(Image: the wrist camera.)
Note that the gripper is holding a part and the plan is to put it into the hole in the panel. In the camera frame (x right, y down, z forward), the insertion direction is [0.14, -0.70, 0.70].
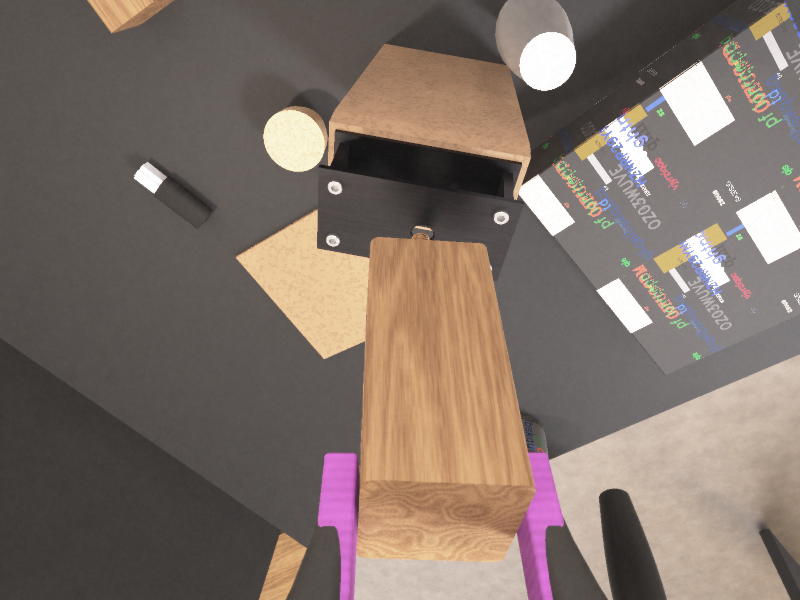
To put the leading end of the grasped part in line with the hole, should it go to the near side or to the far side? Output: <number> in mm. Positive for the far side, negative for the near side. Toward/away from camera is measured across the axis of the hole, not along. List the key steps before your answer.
Leading end at [420, 240], hole at [422, 234]
Gap along the axis ≈ 4.3 mm
Pushed straight in, it lands at [421, 231]
Its miss has a component of 3.1 px to the near side
Scale that way ≈ 2.47 px/mm
Offset = 3.1 / 2.47 = 1.3 mm
So: 1.3
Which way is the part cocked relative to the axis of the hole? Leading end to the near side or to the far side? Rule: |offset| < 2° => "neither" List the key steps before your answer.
If it were straight, the part would be seen about 39° from end-on
It's seen about 35° from end-on
Its back end leans 39 - 35 = 4° to the near side, so its leading end points to the far side
So: far side
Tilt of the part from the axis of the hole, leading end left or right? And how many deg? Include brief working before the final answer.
Leading end at [420, 240]
50 mm back along its center line: [428, 358]
If it were straight, that would be at [398, 365]
The difference has a component of 27.5 px right
At about 4.07 px/mm, that's 27.5 / 4.07 = 6.8 mm
Its back end leans asin(6.8 / 50) = 8° that way, so its leading end points left
So: 8° left
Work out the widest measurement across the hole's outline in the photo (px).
22
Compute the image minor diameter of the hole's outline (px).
18
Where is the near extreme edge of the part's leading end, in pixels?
[421, 232]
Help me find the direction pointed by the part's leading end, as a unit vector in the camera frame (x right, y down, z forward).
[0.00, -0.66, 0.75]
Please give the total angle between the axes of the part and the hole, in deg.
9
